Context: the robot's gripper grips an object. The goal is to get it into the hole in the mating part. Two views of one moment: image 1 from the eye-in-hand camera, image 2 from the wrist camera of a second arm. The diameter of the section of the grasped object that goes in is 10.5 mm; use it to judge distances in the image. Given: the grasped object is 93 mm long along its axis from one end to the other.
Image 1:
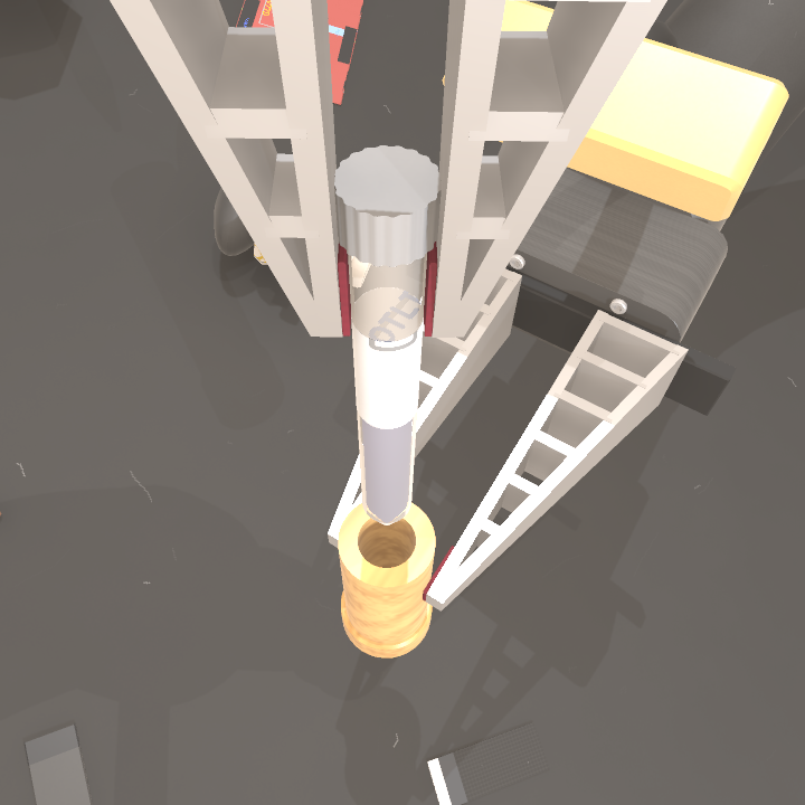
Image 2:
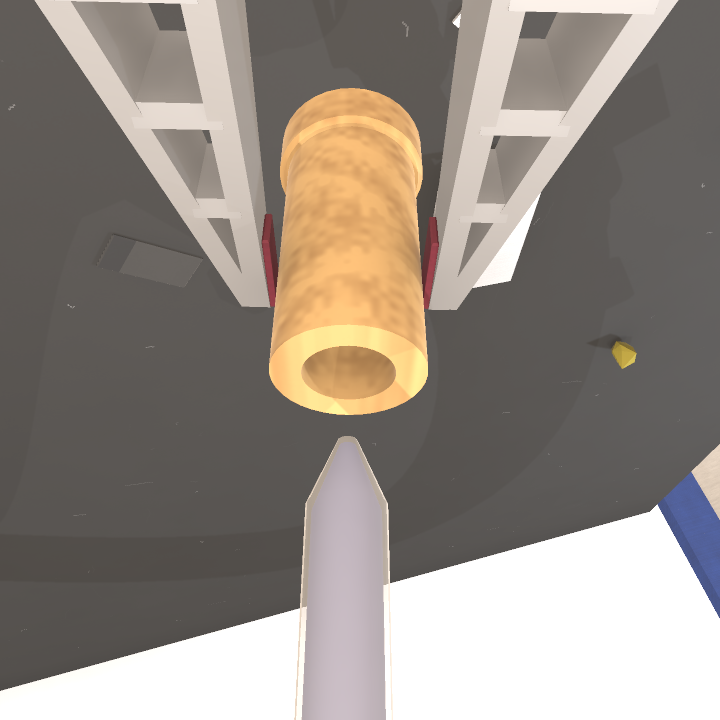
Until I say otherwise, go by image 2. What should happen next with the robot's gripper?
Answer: It's lined up and straight, so push it straight in.
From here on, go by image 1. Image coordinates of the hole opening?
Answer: (386, 540)
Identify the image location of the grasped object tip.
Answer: (386, 520)
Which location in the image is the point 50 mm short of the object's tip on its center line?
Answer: (387, 390)
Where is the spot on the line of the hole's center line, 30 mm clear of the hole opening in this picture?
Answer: (386, 478)
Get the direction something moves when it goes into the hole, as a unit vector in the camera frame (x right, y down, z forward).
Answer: [-0.02, 0.57, 0.82]
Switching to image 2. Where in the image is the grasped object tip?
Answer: (347, 440)
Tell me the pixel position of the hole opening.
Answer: (348, 374)
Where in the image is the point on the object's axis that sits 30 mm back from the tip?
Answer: (344, 683)
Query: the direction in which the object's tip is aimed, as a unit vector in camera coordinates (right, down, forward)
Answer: [0.00, -0.81, 0.58]
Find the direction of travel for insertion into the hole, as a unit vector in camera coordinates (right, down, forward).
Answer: [0.00, -0.81, 0.58]
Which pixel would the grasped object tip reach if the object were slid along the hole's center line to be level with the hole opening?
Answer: (348, 374)
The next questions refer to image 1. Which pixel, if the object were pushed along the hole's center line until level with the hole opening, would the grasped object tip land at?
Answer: (386, 540)
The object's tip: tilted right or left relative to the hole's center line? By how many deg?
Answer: 0°
